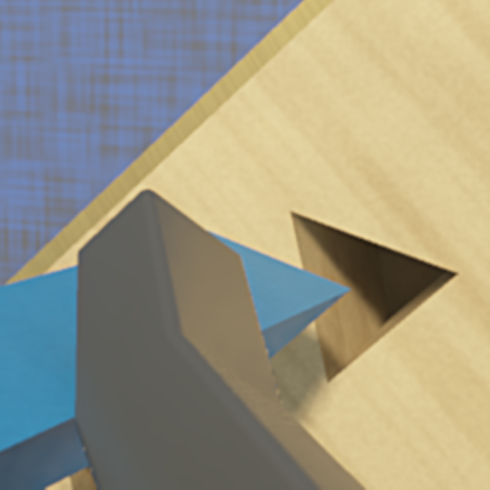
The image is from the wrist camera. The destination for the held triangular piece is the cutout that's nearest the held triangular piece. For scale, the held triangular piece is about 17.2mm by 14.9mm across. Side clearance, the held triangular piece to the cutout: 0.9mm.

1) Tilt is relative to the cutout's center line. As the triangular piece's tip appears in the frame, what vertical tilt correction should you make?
Tip tilted up
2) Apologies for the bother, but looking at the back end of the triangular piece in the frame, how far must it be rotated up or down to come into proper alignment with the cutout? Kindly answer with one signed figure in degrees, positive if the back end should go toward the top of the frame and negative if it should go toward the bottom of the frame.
-3.0°
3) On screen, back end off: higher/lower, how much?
Higher, 3.0°
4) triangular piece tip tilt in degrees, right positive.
4.8
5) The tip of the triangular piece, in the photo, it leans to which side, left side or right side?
right
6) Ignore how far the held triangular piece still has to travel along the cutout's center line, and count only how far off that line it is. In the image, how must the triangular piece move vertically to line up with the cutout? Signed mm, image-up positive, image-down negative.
-2 mm
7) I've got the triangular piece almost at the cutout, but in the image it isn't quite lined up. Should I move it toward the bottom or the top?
bottom
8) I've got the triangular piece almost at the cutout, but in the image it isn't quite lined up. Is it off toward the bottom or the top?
top
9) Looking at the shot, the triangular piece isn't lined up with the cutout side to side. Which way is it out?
Left
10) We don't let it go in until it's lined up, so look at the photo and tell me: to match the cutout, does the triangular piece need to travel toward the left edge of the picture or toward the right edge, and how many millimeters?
Toward the right edge, 6 mm
